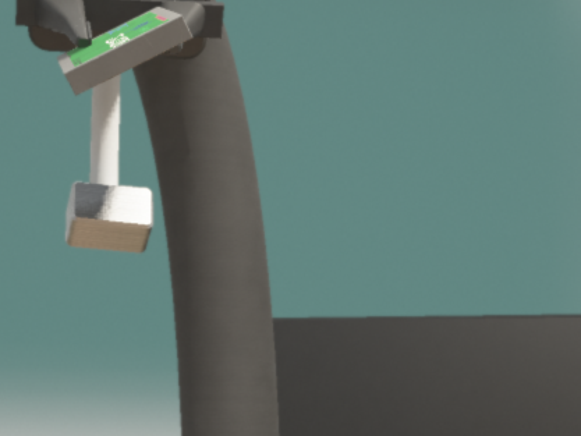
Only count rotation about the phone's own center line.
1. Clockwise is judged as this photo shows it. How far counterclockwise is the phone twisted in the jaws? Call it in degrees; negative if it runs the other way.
29.6
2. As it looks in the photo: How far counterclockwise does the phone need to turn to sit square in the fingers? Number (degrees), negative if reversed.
-29.6
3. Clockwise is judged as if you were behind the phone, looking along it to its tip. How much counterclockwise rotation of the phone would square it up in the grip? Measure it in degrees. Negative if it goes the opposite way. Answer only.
29.6
